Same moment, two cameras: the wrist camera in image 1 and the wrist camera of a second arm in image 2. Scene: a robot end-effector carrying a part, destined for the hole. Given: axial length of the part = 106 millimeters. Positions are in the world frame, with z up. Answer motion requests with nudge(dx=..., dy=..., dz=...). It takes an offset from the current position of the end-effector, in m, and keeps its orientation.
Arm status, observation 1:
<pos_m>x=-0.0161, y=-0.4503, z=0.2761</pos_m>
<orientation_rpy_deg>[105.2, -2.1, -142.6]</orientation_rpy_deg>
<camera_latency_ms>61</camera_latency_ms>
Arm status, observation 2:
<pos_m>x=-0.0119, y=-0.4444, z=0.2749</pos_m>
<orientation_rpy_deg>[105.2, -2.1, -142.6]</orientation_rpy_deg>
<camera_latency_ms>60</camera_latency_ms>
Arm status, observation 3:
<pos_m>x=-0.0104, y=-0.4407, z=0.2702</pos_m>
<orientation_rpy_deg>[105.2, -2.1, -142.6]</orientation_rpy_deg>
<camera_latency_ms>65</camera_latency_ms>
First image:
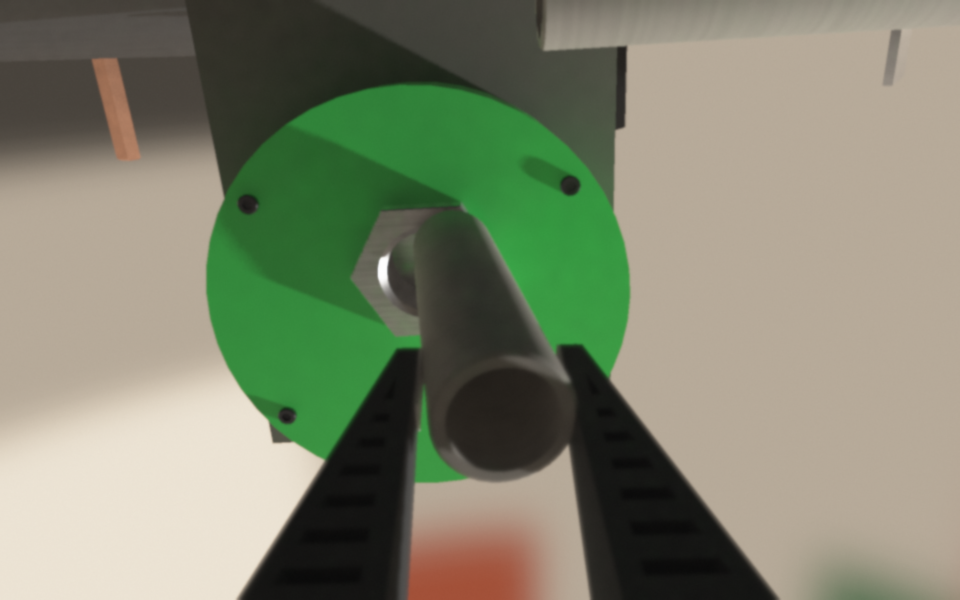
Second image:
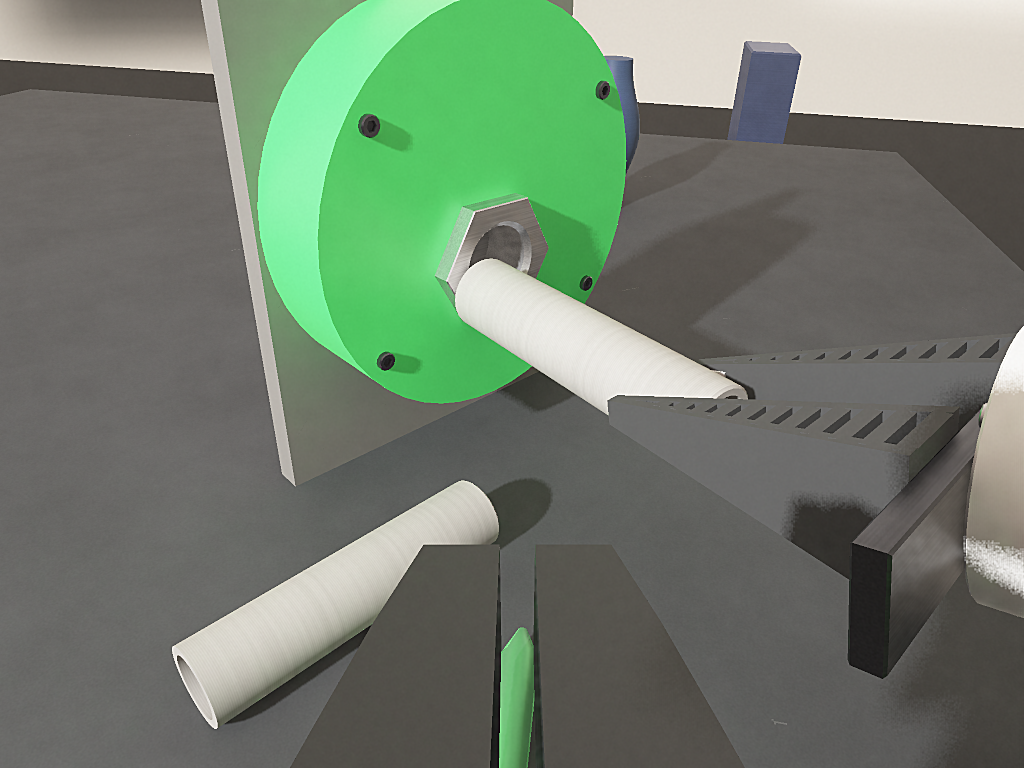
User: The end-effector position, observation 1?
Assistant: x=-0.0161, y=-0.4503, z=0.2761
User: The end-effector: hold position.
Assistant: nudge(dx=0.0000, dy=0.0000, dz=0.0000)
